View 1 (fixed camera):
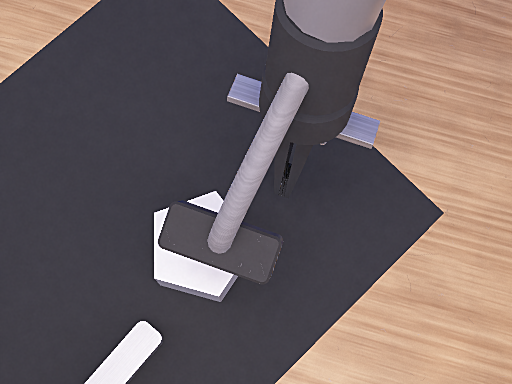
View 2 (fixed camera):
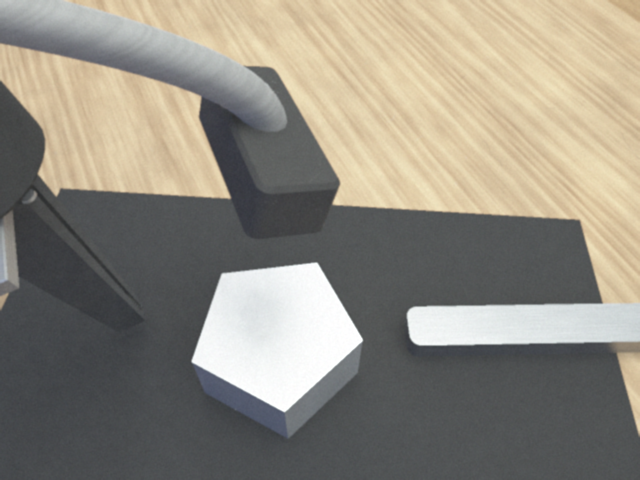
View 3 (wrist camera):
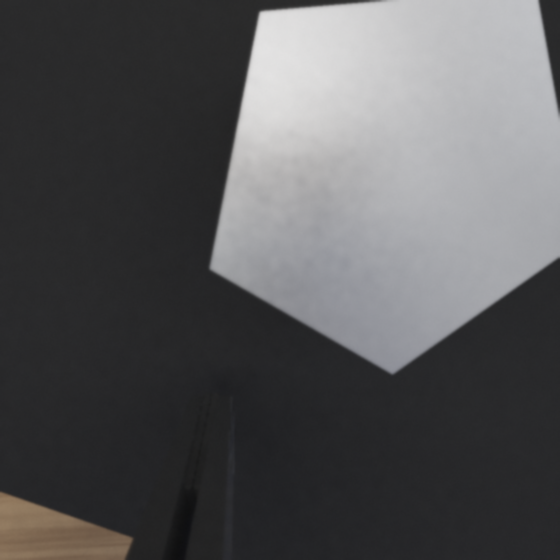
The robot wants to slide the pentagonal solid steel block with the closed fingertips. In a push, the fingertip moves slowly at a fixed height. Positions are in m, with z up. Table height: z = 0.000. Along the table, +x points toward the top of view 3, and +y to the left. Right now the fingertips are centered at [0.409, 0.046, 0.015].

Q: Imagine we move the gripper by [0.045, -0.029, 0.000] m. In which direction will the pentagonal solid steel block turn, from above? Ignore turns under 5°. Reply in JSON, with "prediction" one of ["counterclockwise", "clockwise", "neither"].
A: {"prediction": "neither"}

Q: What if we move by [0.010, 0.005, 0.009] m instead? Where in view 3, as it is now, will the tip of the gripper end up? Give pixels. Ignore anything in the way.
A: [188, 398]

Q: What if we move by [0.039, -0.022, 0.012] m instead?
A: [293, 297]
